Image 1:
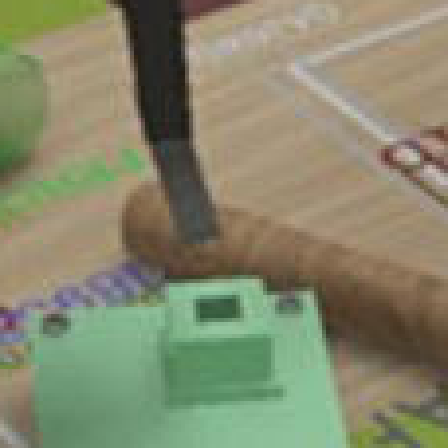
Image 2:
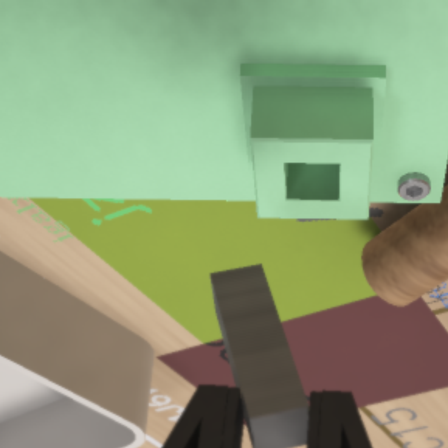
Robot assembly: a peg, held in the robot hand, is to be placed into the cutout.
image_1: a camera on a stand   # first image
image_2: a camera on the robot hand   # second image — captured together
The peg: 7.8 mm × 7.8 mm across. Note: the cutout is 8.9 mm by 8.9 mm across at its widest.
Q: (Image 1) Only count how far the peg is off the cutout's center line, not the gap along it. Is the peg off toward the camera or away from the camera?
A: toward the camera
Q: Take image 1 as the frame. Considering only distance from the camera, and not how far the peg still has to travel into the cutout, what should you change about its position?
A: Move it farther from the camera
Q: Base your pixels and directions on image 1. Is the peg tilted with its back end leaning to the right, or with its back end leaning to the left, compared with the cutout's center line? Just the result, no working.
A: Left
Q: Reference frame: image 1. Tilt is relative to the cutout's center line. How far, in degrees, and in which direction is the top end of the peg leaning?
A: 15° to the left
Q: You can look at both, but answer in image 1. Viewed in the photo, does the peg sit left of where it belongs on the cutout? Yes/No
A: Yes
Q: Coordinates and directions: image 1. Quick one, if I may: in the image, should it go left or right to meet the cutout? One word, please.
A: right
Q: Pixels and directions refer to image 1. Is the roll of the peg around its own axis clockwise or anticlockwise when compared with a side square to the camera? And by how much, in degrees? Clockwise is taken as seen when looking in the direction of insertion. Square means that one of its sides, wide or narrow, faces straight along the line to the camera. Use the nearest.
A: Unclear from this view: probably between 38 deg clockwise and 2 deg anticlockwise. A closer look or another angle would help.
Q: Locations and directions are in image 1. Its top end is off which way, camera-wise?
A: Away from the camera.
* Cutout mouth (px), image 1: (217, 308)
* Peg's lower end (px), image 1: (201, 237)
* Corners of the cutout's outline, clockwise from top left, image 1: (193, 297), (237, 293), (242, 319), (197, 323)
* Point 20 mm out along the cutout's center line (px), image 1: (213, 219)
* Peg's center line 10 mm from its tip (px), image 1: (184, 186)
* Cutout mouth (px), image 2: (312, 182)
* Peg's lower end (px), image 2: (237, 287)
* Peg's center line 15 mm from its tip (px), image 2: (258, 356)
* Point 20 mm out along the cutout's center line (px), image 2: (310, 283)
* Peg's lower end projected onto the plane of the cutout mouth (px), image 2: (245, 168)
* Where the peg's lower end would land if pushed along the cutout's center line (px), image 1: (207, 341)
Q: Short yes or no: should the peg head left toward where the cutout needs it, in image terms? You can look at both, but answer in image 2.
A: No
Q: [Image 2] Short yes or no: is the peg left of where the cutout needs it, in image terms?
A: Yes
